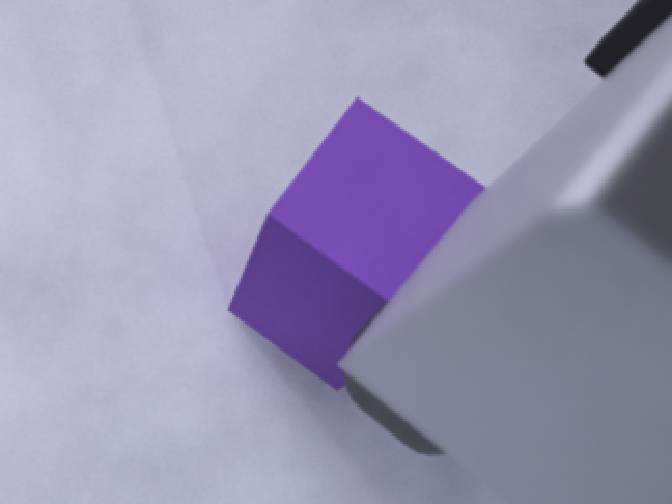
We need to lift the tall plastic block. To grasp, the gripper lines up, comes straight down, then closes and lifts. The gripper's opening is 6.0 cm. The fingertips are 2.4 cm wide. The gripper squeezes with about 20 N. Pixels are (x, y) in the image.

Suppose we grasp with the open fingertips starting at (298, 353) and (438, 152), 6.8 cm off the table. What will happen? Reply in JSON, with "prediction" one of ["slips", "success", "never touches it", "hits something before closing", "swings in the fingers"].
{"prediction": "success"}
